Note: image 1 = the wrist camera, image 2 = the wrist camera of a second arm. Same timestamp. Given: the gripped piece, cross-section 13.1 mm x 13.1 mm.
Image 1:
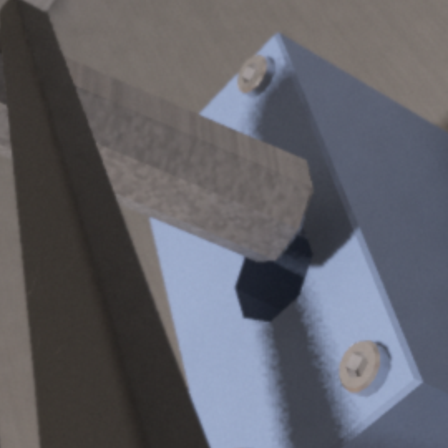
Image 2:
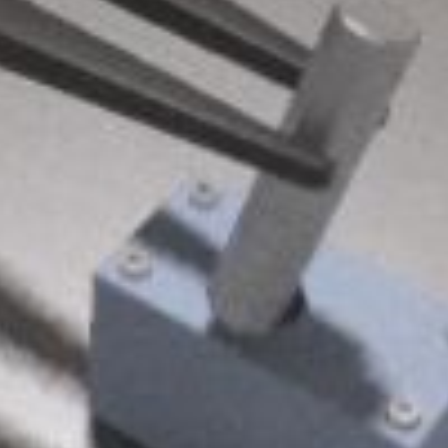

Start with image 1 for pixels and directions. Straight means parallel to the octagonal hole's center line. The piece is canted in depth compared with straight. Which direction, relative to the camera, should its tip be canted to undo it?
Away from the camera
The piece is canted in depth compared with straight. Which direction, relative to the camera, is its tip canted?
Toward the camera
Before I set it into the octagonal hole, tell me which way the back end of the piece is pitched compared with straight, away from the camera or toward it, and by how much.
Away from the camera by 14°
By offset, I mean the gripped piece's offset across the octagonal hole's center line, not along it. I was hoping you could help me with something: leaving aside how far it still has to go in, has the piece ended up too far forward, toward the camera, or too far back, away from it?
forward
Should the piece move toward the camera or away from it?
away
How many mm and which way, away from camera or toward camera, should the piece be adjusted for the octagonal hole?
5 mm away from the camera.
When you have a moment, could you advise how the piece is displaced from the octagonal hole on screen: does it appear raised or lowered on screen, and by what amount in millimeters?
Raised, 7 mm
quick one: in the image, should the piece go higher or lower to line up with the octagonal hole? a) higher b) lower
b
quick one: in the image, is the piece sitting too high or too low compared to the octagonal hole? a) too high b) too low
a
